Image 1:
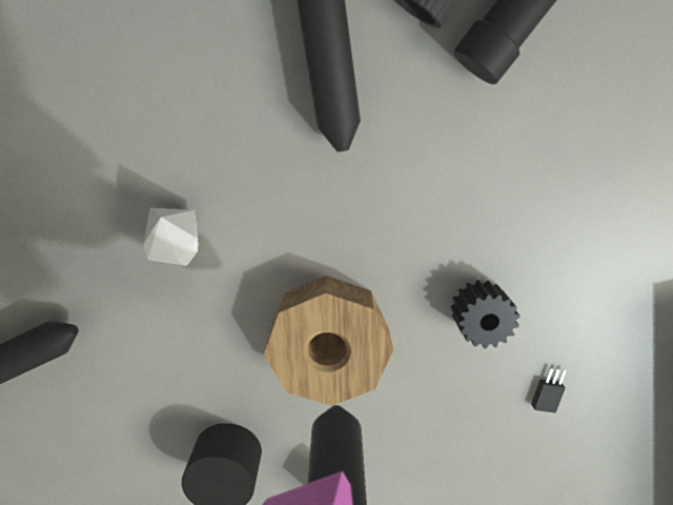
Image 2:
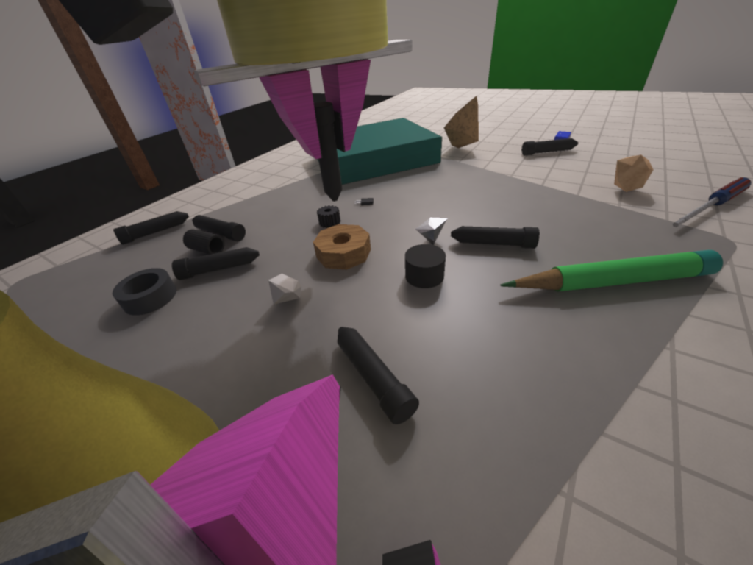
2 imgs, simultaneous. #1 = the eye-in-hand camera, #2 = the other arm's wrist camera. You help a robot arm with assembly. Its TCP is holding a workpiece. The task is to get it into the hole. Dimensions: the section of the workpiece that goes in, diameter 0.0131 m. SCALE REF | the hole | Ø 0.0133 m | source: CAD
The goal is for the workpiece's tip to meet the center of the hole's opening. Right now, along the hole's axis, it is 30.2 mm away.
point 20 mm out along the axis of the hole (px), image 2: [337, 215]
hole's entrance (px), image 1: [327, 351]
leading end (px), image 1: [336, 410]
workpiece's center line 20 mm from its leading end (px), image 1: [336, 467]
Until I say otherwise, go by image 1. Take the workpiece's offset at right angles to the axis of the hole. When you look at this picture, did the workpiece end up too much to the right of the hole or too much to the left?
right
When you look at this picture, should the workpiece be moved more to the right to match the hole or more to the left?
left
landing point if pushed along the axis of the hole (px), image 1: [336, 351]
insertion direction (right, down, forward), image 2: [0.08, 0.77, 0.63]
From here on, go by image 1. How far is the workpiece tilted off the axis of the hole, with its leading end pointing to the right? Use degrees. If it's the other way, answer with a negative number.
0
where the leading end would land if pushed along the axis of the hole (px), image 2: [340, 236]
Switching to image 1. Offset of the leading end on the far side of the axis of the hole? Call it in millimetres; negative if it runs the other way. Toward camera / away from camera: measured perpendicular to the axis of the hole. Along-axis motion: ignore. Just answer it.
-0.2
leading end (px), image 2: [334, 200]
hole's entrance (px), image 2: [340, 238]
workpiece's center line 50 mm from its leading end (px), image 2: [323, 126]
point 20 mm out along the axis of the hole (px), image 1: [325, 388]
